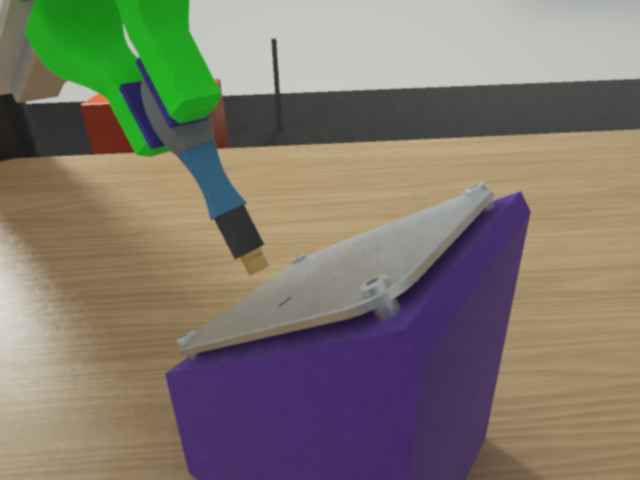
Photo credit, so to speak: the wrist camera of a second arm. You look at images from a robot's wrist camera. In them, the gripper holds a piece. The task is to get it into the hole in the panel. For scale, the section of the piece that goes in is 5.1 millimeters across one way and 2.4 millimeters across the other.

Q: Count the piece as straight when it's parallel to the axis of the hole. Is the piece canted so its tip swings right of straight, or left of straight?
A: Left
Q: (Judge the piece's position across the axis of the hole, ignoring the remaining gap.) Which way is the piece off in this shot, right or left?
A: It's off to the left.
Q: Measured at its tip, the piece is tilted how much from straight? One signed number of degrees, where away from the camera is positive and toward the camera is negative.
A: -3°
